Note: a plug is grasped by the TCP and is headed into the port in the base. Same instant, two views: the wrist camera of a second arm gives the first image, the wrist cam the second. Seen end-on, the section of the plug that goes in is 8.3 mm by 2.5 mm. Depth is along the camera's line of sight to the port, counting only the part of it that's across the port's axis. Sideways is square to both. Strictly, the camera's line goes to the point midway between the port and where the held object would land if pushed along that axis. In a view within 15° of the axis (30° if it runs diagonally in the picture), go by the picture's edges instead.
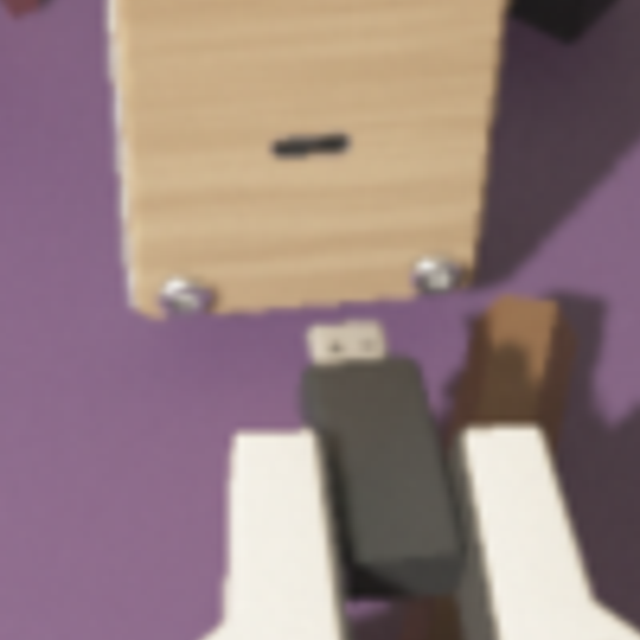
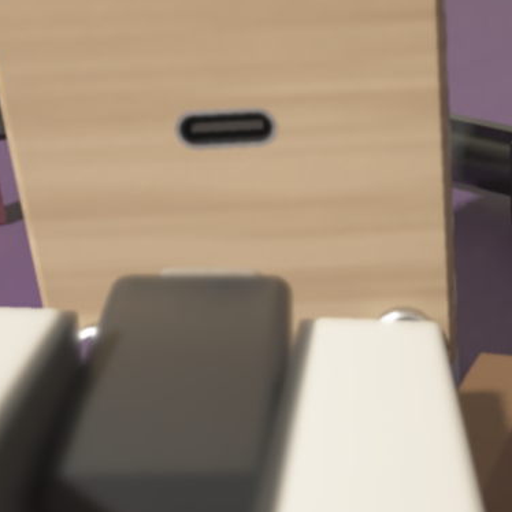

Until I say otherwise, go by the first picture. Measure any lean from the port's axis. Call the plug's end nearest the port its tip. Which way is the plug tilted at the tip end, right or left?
Left

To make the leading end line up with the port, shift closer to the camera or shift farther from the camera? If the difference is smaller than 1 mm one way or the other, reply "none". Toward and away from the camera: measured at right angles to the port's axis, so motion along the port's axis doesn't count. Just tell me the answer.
closer

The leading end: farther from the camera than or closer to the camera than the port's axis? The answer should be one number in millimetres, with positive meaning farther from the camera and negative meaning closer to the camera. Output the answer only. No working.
6

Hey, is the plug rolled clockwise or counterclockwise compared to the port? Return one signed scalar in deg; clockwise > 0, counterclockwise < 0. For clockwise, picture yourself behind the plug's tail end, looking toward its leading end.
5

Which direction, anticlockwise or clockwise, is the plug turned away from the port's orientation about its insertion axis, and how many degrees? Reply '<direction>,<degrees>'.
clockwise,5

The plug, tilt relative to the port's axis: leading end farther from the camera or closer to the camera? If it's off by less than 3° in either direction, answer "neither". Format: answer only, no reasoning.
neither
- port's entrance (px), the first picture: (311, 145)
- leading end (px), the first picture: (344, 330)
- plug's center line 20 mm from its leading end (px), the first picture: (381, 476)
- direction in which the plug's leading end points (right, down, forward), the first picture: [-0.19, -0.82, 0.54]
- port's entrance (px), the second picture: (226, 128)
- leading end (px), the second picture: (211, 281)
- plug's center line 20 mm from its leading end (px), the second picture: (187, 409)
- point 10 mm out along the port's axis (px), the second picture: (212, 162)
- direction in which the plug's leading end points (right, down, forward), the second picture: [-0.10, -0.45, 0.88]
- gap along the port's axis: 22 mm
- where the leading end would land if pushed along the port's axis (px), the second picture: (242, 187)
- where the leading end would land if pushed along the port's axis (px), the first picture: (317, 181)
